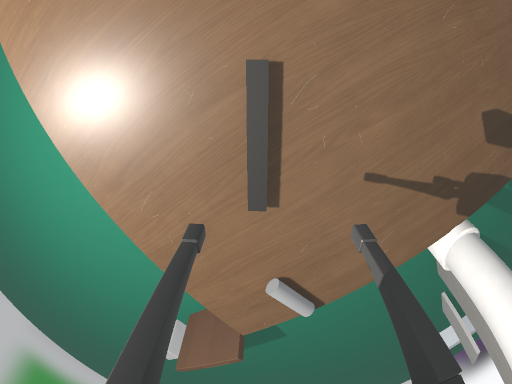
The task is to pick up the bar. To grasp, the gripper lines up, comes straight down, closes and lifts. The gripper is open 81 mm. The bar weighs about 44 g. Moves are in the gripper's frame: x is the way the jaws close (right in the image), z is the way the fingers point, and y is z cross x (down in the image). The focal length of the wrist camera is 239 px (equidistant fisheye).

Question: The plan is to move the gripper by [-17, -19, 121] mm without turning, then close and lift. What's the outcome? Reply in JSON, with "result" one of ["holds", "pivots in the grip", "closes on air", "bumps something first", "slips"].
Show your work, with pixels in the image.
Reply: Open fingertips: [213, 143] and [295, 143]
Their height above the table: 18 mm
Way in: clear.
Between the pads: nothing. They close 4 mm short of it.
Answer: {"result": "closes on air"}

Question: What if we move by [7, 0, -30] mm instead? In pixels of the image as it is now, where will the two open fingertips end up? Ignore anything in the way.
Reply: [206, 268] and [382, 265]

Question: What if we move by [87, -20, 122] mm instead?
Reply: [318, 143] and [389, 147]

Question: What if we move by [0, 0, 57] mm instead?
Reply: [221, 188] and [327, 189]

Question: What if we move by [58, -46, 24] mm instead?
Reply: [311, 137] and [426, 146]
